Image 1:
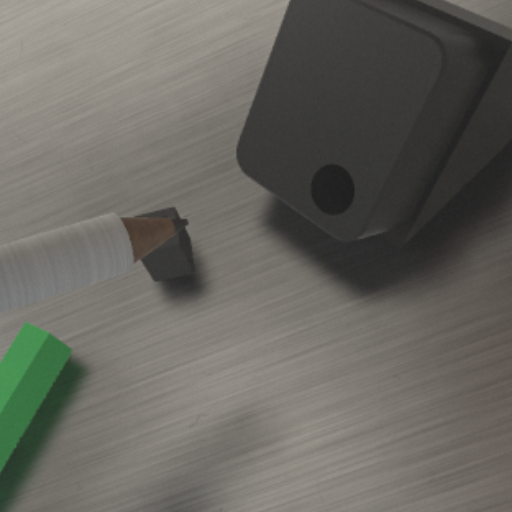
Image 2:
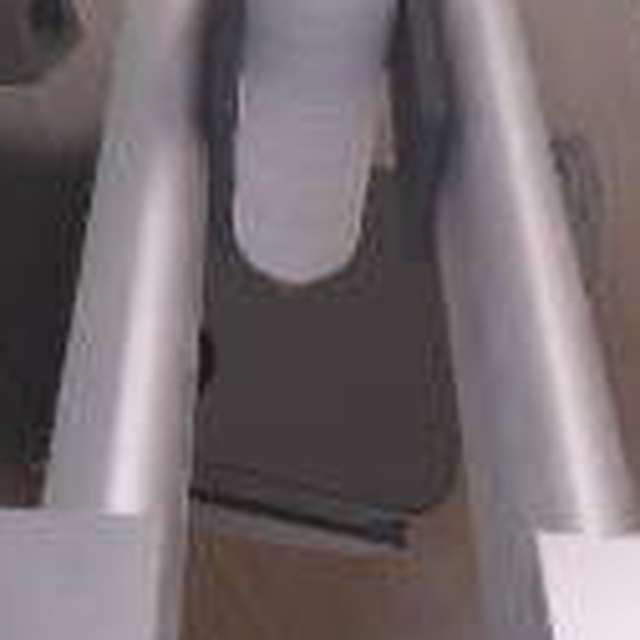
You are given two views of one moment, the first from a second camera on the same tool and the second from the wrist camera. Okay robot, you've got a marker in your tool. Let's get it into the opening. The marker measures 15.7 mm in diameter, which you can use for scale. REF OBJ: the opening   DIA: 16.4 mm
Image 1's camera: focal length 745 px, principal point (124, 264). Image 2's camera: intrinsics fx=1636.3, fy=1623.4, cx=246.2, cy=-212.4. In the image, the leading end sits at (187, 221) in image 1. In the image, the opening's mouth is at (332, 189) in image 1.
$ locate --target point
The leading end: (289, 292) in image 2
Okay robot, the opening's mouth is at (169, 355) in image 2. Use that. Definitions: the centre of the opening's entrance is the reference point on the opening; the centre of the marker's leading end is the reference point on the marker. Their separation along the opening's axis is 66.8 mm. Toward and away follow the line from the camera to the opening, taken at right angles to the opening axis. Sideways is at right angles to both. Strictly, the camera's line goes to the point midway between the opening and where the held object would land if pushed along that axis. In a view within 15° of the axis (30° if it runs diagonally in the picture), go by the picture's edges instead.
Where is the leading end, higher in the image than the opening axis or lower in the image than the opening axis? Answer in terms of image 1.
Lower

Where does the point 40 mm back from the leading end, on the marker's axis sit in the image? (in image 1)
(43, 266)

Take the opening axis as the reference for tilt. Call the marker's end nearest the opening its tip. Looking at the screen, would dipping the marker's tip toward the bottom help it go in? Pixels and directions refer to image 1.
Yes

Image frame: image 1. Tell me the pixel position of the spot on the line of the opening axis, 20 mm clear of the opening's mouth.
(293, 197)

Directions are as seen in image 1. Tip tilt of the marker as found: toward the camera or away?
As found, the tip is tilted 21° toward the camera.

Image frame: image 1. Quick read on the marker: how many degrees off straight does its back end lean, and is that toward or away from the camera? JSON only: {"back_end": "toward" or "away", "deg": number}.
{"back_end": "away", "deg": 21}

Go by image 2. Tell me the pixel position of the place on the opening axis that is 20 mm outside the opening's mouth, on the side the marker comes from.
(200, 337)

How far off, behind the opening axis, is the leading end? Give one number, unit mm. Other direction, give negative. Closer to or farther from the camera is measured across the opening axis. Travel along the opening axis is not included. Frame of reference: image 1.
-0.7

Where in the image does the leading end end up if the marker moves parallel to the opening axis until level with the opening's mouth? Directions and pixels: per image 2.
(166, 361)

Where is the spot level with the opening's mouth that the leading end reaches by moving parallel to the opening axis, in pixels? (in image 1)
(334, 192)

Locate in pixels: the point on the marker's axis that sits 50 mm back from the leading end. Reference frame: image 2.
(309, 91)
